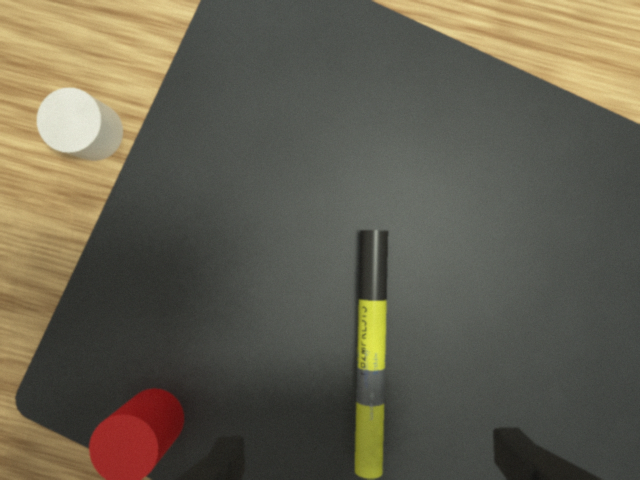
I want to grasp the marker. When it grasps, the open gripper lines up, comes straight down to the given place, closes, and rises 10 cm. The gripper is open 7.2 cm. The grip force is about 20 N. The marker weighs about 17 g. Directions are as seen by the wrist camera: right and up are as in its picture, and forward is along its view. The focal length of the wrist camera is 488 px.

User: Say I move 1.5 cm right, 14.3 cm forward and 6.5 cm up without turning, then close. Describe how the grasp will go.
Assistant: It's held firmly, and lifts cleanly.

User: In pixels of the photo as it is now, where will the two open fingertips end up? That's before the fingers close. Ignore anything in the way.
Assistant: (307, 236) and (431, 231)

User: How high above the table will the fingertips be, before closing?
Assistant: 0.7 cm

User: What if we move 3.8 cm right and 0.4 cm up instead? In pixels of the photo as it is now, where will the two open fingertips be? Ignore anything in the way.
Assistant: (375, 440) and (625, 432)

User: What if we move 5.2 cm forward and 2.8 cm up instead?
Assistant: (265, 327) and (446, 320)

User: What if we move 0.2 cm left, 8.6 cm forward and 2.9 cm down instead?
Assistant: (267, 435) and (422, 431)
